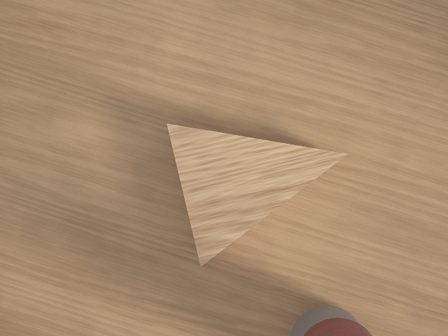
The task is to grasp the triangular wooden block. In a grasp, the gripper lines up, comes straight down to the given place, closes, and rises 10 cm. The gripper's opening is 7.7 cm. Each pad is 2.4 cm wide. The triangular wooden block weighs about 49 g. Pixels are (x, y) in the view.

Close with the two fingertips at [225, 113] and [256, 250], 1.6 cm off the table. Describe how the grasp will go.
It's held firmly, and lifts cleanly.
